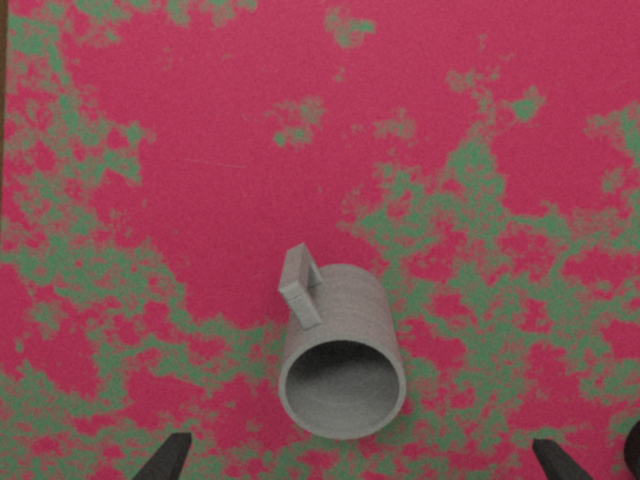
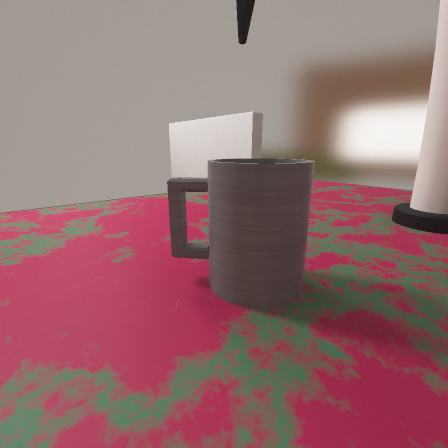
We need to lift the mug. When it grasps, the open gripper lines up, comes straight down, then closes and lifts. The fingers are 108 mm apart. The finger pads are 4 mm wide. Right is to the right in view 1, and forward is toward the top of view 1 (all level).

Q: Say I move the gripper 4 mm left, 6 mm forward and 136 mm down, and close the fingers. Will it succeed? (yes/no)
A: no

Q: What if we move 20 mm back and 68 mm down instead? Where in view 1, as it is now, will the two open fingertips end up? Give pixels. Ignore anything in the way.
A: (235, 362) and (468, 365)
